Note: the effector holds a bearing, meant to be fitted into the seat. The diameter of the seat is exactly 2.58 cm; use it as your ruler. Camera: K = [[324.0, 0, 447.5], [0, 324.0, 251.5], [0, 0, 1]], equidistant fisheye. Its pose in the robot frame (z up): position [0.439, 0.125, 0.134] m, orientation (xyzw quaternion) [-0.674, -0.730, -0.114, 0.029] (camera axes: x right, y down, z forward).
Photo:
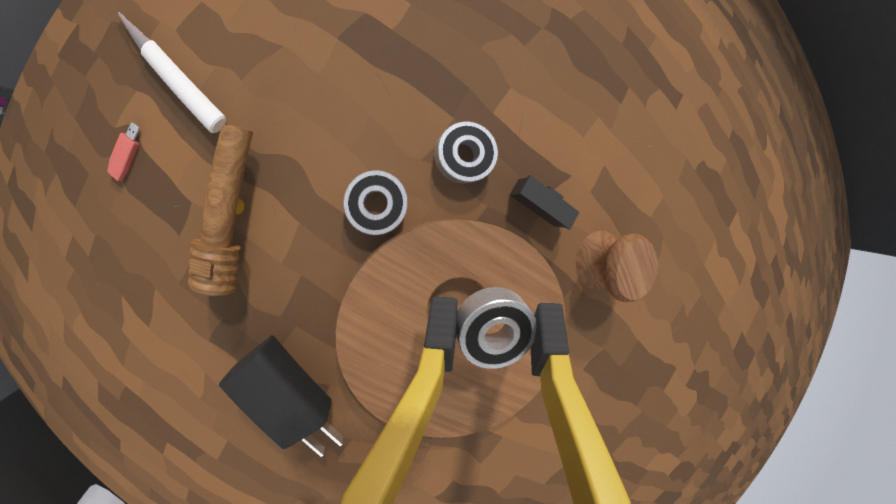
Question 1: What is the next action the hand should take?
Tilt the bearing's rear end 4 degrees right and 9 degrees toward the top of the picture, pivoting on its leading end. Move the bearing 5.0 mm left and 3.4 mm toward the bottom of the picture. Then guide it straight in.

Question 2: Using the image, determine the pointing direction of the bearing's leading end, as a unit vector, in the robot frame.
[-0.17, 0.06, -0.98]

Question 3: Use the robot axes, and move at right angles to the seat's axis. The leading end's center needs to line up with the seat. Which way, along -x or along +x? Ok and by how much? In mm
+x, 3.9 mm

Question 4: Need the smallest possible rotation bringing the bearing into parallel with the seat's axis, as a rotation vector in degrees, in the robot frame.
[-3, -10, 0]

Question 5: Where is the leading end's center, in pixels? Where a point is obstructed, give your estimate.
(491, 321)

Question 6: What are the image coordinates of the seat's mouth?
(459, 309)

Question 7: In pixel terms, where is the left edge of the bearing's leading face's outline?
(454, 323)

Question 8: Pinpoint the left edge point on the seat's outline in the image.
(427, 311)

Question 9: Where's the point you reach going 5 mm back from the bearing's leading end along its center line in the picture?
(495, 328)

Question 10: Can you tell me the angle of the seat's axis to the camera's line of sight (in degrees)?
22 degrees

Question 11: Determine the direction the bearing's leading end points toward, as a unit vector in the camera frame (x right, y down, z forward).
[-0.12, -0.29, 0.95]

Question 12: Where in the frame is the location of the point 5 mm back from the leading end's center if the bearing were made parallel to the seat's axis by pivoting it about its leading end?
(496, 326)

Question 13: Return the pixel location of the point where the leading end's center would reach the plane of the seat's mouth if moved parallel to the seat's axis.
(471, 300)

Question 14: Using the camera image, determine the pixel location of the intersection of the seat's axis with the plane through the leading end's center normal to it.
(477, 332)
